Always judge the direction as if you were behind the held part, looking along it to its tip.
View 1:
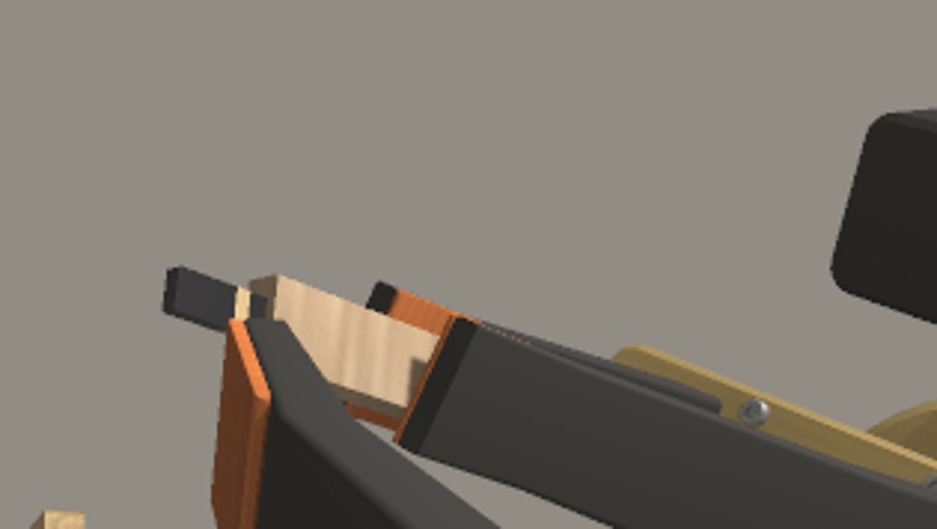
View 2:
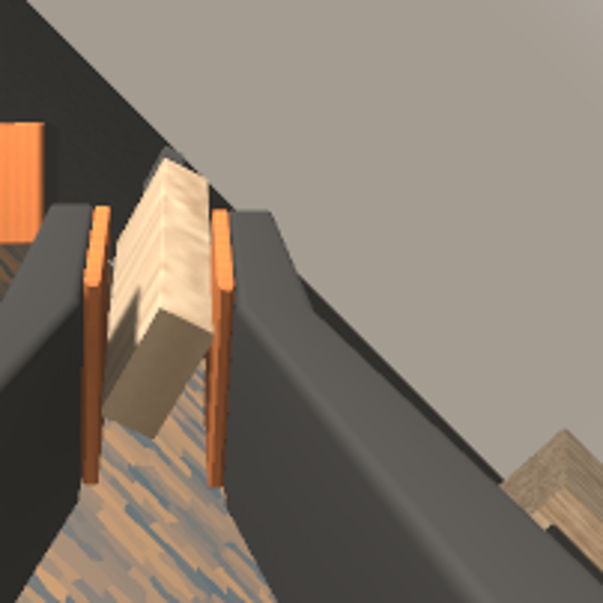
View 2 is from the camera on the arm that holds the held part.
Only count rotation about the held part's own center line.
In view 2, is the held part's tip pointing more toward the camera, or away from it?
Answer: Away
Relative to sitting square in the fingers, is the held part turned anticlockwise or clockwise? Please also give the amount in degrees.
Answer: 26 degrees clockwise
